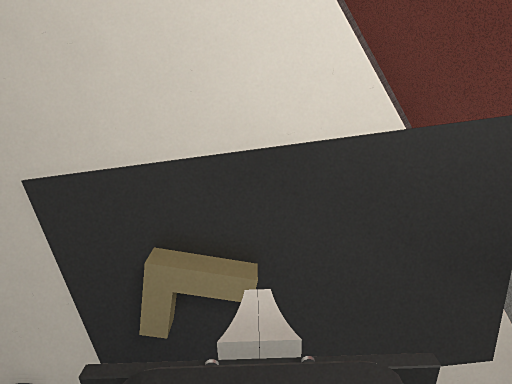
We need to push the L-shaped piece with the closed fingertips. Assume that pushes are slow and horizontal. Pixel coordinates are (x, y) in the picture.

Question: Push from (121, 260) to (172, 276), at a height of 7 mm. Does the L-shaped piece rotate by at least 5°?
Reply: No
